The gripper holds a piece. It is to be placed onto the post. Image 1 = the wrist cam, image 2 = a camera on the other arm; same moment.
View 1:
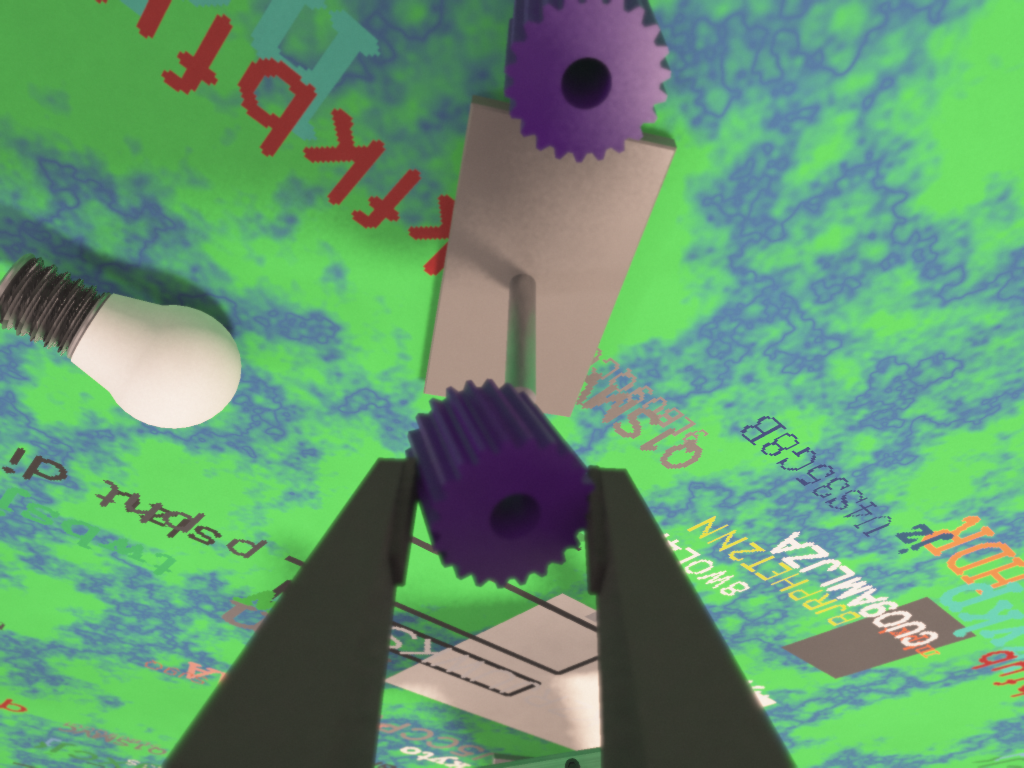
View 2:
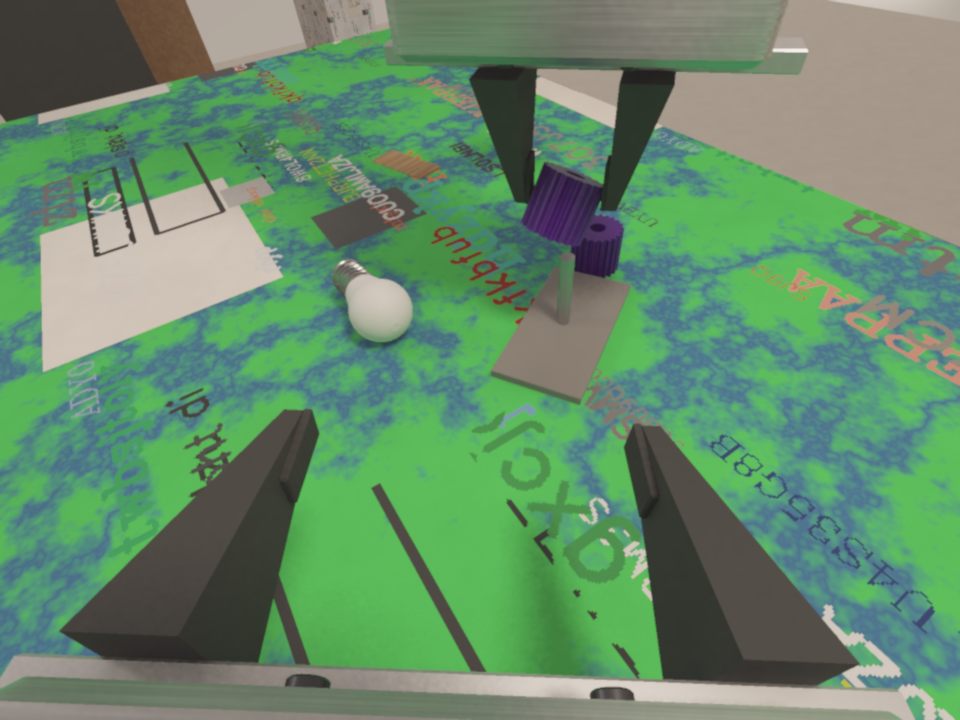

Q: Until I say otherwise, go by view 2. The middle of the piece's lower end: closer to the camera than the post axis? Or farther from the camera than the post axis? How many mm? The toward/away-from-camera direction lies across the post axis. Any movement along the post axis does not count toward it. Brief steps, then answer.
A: View 2: leading end at [550, 232], post at [567, 256]
View 1: leading end at [477, 445], post at [520, 398]
Let g be the gap along the axis, d the offset away from view 2's camera, and s the offset to the right in view 2
s ≈ -7.1 mm
In view 2 it looks 8.9 mm out along the axis: 0.81 g + 0.58 d + 0.01 s = 8.9
In view 1 it looks 8.3 mm out along the axis: 0.71 g - 0.7 d - 0.08 s = 8.3
Solving: g = 11.0 mm, d = 0.1 mm
Answer: 0.1 mm farther
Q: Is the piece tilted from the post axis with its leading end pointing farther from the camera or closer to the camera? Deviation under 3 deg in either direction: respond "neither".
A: closer
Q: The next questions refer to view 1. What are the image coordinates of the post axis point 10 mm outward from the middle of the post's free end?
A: [519, 439]
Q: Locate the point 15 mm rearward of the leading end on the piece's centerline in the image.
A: [501, 490]
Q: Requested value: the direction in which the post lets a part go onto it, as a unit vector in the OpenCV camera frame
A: [0.03, -0.70, 0.72]
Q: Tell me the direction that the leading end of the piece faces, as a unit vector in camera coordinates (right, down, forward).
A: [-0.29, -0.37, 0.88]
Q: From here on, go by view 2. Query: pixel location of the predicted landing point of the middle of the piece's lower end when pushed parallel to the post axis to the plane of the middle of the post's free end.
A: [549, 256]
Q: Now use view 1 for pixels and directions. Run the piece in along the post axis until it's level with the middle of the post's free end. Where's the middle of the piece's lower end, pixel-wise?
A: [481, 399]
